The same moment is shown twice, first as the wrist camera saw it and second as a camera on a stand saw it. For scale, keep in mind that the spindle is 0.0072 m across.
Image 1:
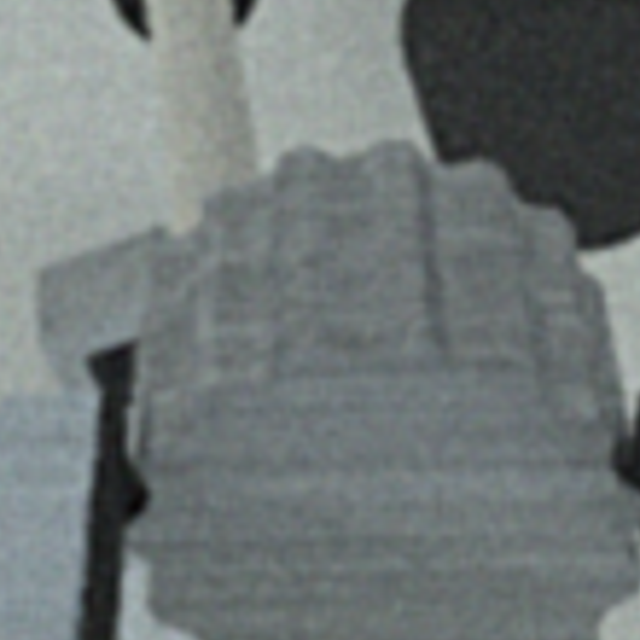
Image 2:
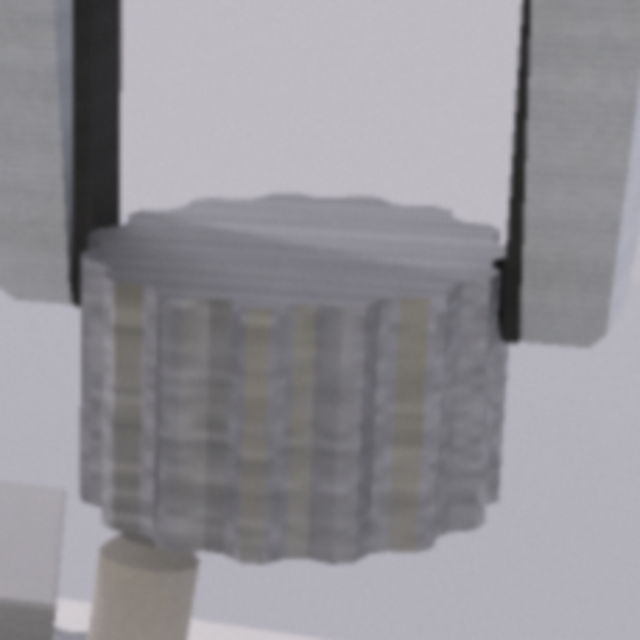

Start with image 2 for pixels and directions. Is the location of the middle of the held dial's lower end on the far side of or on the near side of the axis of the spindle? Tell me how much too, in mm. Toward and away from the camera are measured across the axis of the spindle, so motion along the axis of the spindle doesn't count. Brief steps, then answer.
Image 2: leading end at [287, 490], spindle at [152, 537]
Image 1: leading end at [371, 327], spindle at [239, 351]
Let g be the gap along the axis, d the offset away from image 2's camera, and s the offset to the right in image 2
s ≈ 9.0 mm
In image 2 it looks 4.6 mm out along the axis: 0.95 g + 0.3 d - 0.01 s = 4.6
In image 1 it looks -0.4 mm out along the axis: 0.6 g - 0.79 d - 0.12 s = -0.4
Solving: g = 4.2 mm, d = 2.3 mm
=> Far side, 2.3 mm
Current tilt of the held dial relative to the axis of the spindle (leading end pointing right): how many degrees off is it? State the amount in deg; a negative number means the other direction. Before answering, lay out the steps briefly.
Leading end at [287, 490]
10 mm back along its center line: [291, 357]
If it were straight, that would be at [309, 355]
The difference has a component of 17.1 px left
At about 14.36 px/mm, that's 17.1 / 14.36 = 1.2 mm
Its tail end leans asin(1.2 / 10) = 7° that way, so its leading end points right
=> 7
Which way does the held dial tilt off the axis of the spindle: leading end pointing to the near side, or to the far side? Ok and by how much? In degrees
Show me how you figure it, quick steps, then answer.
If it were straight, the held dial would be seen about 74° from end-on
It's seen about 70° from end-on
Its tail end leans 74 - 70 = 4° to the near side, so its leading end points to the far side
=> Far side, 4°
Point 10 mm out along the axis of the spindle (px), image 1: [253, 450]
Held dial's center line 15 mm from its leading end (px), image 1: [382, 504]
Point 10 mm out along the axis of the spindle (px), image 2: [171, 403]
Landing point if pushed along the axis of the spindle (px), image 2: [278, 545]
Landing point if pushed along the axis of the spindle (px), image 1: [362, 289]
